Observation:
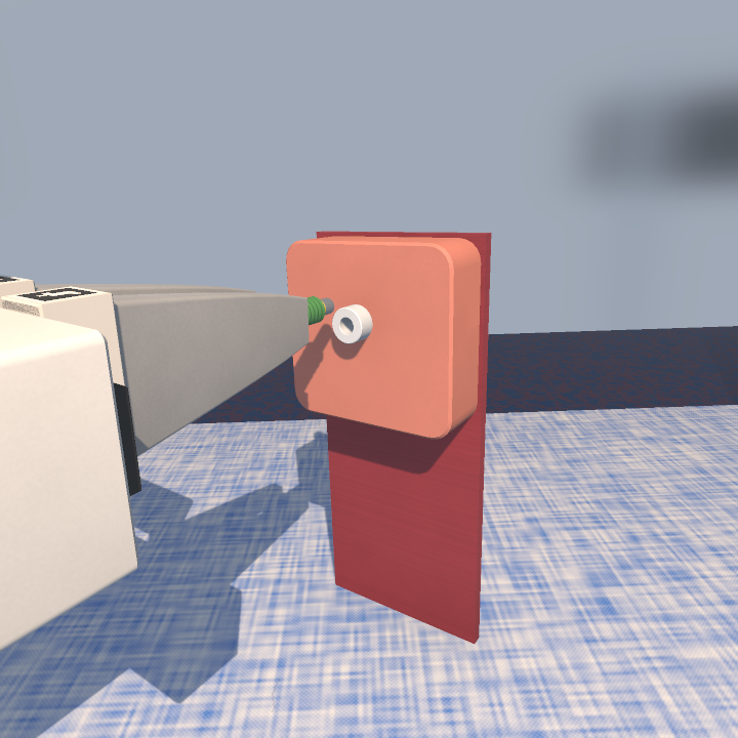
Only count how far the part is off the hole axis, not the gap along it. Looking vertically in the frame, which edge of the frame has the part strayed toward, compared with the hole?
The top edge

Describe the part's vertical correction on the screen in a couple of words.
Move it down

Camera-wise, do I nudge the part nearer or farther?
nearer
